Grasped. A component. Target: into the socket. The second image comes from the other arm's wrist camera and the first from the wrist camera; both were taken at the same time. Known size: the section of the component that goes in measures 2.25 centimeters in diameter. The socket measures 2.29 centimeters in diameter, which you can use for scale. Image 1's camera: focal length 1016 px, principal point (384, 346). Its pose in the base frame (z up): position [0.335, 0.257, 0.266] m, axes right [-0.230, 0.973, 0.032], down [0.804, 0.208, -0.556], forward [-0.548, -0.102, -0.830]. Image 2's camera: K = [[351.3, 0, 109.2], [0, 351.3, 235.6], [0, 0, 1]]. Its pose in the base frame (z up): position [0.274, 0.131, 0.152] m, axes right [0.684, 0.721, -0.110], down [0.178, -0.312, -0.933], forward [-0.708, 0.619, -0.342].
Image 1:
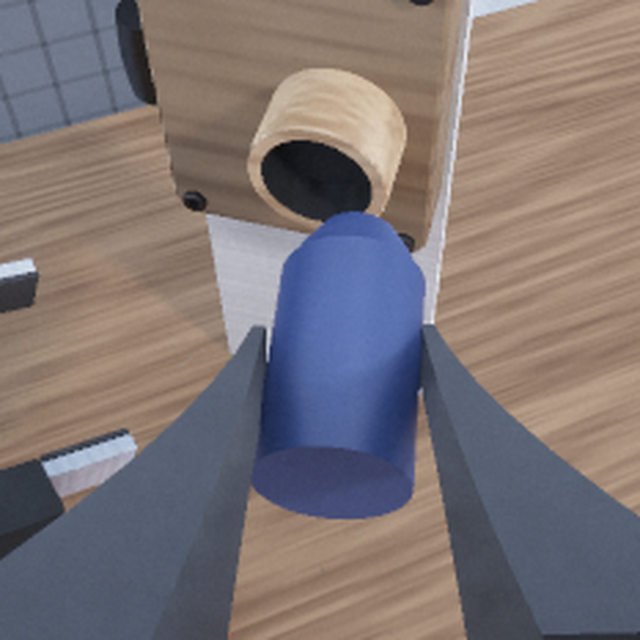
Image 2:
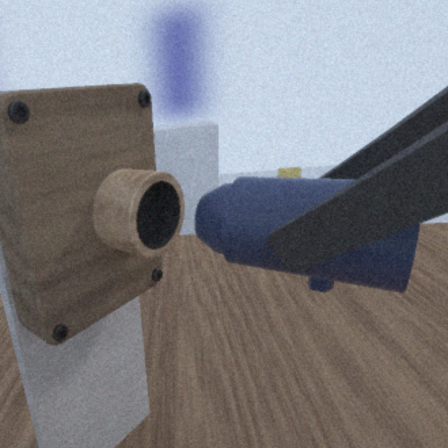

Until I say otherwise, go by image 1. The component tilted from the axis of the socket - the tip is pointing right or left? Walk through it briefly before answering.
Tip at (358, 237)
50 mm back along its center line: (333, 470)
If it were straight, that would be at (284, 462)
The difference has a component of 48.1 px right
At about 6.03 px/mm, that's 48.1 / 6.03 = 8.0 mm
Its rear end leans asin(8.0 / 50) = 9° that way, so its tip points left
Final answer: left
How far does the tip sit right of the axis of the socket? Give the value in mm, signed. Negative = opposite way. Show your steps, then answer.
Tip at (358, 237), socket at (316, 183)
Gap along the axis ≈ 9.7 mm
Pushed straight in, it lands at (370, 201)
Its miss has a component of 56.8 px right
Scale that way ≈ 5.08 px/mm
Offset = 56.8 / 5.08 = 11.2 mm
Final answer: +11.2
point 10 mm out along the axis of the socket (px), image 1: (302, 220)
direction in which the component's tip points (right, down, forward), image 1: [0.07, -0.83, 0.55]
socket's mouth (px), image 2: (159, 215)
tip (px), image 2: (204, 216)
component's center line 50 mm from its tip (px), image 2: (398, 236)
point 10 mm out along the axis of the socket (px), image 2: (185, 220)
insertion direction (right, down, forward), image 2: [-0.68, -0.18, 0.71]
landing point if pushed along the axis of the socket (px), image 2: (179, 213)
